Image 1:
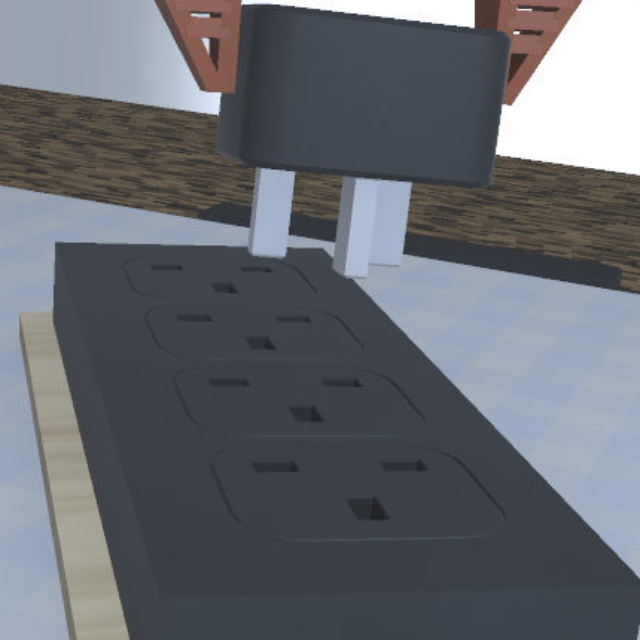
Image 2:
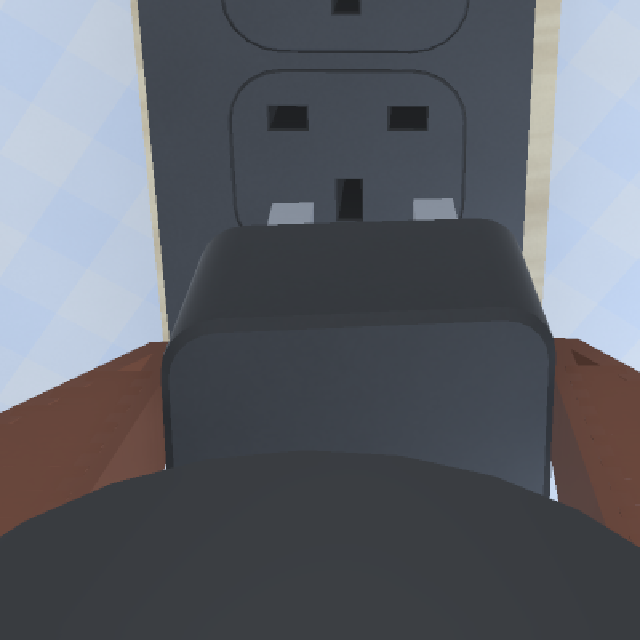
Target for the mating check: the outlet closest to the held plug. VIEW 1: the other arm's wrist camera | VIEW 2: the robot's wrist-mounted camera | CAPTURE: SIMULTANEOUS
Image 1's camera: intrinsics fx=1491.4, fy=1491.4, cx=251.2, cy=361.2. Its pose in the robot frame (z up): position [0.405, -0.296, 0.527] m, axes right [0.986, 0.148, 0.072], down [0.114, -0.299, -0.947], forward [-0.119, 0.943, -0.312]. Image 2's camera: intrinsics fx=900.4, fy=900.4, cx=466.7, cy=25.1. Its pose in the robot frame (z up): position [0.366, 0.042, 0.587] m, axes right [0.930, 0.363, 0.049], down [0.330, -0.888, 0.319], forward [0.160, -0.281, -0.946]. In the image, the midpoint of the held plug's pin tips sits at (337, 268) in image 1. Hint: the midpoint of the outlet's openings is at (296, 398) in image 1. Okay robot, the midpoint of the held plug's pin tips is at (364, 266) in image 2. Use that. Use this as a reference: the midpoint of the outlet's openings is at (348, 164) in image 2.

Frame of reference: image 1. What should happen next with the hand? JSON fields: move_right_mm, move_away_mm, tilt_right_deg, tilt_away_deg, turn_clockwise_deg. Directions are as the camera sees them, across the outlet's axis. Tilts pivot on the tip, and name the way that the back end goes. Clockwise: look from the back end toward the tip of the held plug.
{"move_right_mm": -5.4, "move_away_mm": 3.4, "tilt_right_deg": -2, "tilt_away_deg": -7, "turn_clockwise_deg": 0}
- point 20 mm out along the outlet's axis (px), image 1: (305, 295)
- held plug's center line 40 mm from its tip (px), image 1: (365, 39)
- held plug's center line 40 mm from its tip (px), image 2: (363, 426)
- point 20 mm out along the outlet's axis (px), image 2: (339, 220)
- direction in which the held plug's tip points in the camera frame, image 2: [-0.11, -0.21, 0.97]
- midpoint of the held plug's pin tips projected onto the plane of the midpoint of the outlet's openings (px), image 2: (372, 186)
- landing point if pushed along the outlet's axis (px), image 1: (324, 407)
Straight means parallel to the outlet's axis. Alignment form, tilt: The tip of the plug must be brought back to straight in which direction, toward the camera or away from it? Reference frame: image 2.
The tip must be brought back 7° toward the camera.
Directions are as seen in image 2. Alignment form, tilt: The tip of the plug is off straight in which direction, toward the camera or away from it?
The tip is off straight by 7° away from the camera.
